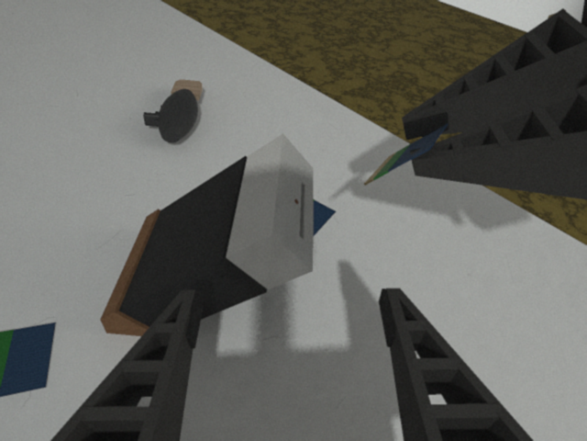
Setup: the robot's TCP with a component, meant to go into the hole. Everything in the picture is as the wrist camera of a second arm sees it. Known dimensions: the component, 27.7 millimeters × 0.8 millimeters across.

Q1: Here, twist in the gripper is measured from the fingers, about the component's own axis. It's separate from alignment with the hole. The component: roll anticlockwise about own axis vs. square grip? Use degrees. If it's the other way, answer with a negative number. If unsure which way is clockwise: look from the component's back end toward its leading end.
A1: -27.4
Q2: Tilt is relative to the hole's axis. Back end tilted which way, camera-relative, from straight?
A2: Toward the camera.
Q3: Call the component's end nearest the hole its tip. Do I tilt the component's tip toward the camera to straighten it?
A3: Yes.
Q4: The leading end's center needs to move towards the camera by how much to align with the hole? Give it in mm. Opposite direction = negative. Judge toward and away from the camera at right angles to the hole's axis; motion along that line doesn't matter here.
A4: 13.4
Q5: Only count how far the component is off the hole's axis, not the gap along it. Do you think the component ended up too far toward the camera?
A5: No
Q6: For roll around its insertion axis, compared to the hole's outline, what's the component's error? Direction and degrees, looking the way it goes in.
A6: Clockwise 27.0°
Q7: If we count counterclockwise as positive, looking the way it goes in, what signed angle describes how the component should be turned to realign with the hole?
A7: 27.0°
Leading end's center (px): [377, 169]
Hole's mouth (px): [302, 208]
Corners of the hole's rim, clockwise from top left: [302, 182], [305, 185], [303, 239], [300, 235]
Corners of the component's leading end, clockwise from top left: [388, 156], [389, 158], [365, 185], [364, 183]
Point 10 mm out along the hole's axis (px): [325, 197]
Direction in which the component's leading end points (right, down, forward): [-0.65, 0.36, 0.67]
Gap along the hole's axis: 28.1 mm
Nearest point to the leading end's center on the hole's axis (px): [370, 174]
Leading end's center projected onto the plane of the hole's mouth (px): [314, 202]
